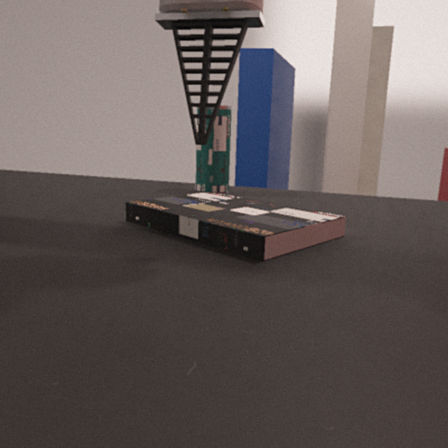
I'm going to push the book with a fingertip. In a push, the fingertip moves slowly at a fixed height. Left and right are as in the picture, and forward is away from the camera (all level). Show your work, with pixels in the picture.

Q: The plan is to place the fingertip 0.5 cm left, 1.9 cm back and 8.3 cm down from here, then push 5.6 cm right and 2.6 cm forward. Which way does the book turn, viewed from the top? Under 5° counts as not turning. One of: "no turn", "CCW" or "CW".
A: Center of mass: (230, 218)
Path: (191, 246) to (256, 241)
Looking along the push, its line passes 7.8 cm right of the center of mass.
Pushing on the right turns it counterclockwise.
Answer: CCW
